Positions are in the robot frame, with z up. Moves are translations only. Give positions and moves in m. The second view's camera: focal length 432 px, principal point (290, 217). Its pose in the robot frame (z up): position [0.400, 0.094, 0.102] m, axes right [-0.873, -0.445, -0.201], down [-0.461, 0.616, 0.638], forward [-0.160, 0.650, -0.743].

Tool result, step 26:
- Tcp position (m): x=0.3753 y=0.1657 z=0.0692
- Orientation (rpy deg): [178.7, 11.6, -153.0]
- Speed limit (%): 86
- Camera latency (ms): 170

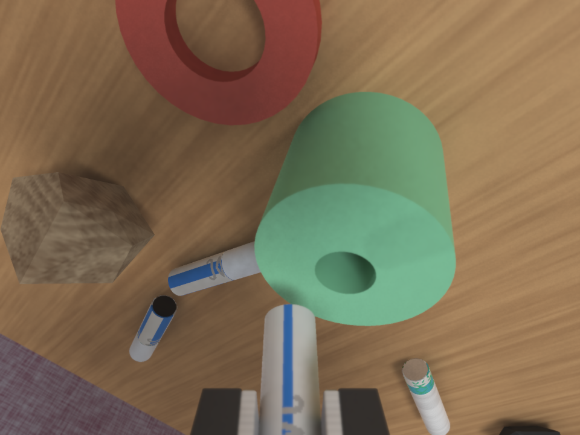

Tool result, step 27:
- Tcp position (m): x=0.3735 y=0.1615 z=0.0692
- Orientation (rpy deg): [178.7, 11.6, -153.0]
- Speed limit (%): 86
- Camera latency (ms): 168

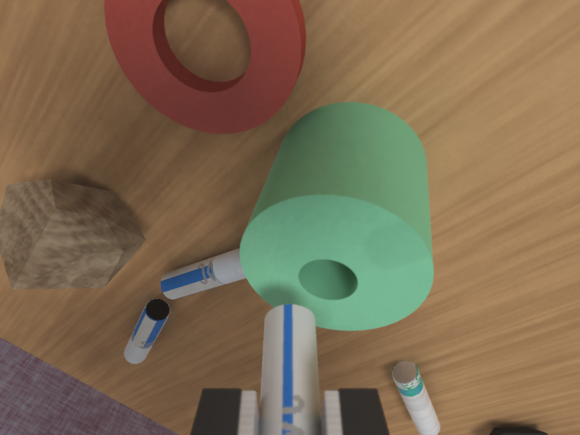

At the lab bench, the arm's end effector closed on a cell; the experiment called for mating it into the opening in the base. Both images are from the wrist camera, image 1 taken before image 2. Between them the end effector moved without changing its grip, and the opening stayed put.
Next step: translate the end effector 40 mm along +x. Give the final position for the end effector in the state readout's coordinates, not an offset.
x=0.4135 y=0.1615 z=0.0692

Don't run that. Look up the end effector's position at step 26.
x=0.3753 y=0.1657 z=0.0692
